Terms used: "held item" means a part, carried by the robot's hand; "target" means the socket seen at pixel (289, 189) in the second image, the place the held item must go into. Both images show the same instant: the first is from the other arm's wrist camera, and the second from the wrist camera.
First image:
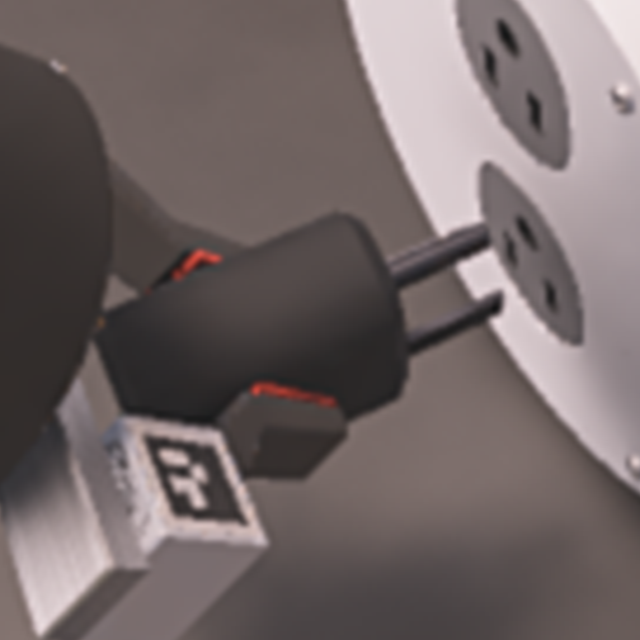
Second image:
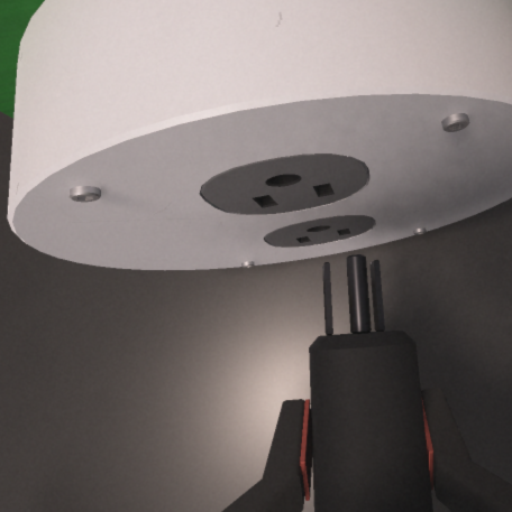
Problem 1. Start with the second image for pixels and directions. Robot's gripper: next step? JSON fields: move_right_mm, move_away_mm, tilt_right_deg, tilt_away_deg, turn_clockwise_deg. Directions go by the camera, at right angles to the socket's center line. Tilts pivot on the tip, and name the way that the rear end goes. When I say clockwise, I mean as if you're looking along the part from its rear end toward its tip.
{"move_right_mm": -11.4, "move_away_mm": -25.9, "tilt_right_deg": 6, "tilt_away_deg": -1, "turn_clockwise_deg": -12}
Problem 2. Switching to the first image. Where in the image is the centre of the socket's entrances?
(510, 66)
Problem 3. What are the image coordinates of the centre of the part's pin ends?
(486, 252)
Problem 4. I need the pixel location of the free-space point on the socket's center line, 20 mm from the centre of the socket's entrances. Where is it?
(397, 125)
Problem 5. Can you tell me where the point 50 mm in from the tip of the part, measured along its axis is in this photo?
(178, 393)
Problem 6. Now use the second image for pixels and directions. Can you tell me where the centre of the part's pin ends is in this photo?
(352, 259)
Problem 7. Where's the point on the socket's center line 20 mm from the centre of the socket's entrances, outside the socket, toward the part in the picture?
(303, 288)
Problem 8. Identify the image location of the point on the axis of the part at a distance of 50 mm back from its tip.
(368, 491)
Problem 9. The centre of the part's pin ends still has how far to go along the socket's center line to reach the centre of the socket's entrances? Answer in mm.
12 mm
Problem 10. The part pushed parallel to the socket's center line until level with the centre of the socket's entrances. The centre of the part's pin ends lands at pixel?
(344, 212)
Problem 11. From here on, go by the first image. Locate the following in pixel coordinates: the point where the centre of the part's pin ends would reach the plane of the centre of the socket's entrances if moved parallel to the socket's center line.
(551, 215)
